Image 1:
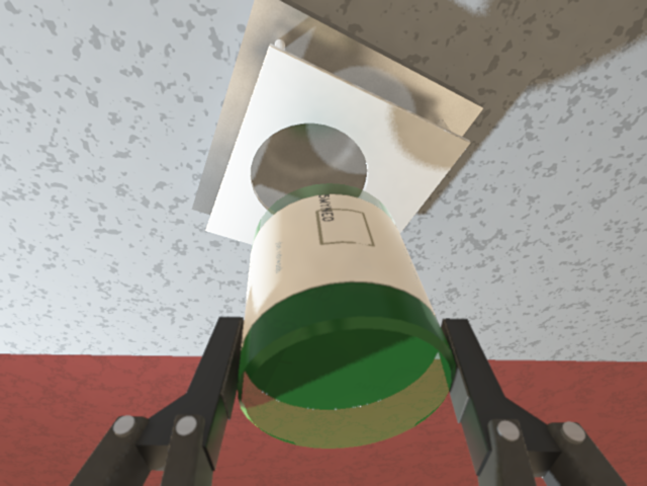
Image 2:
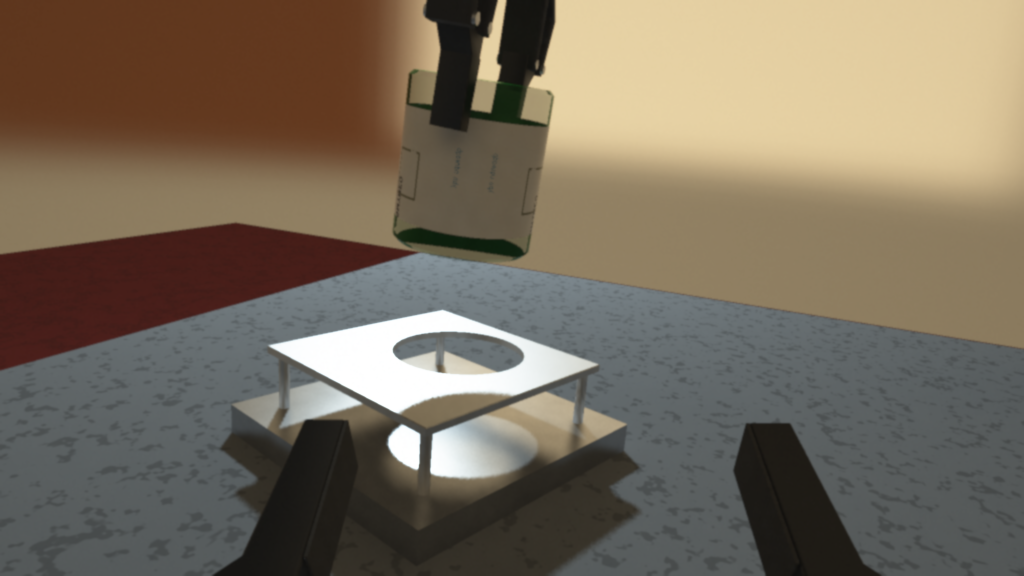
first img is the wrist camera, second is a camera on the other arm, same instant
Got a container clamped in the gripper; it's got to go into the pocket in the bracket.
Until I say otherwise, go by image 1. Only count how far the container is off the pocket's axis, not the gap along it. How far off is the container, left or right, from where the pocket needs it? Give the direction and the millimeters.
5.9 mm right
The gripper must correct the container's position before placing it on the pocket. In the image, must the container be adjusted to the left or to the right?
To the left
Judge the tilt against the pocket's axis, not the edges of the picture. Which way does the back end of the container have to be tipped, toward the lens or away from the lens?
Away from the lens
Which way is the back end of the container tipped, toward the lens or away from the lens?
Toward the lens
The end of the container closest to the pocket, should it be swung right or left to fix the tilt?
It should be swung right.
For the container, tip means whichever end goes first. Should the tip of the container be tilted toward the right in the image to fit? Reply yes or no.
yes
